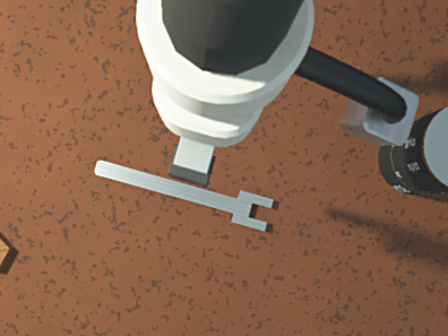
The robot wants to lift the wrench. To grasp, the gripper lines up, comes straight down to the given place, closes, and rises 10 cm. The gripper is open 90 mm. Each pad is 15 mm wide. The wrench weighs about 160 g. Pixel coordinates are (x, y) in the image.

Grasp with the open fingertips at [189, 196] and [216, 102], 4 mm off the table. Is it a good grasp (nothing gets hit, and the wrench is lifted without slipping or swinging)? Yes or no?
No
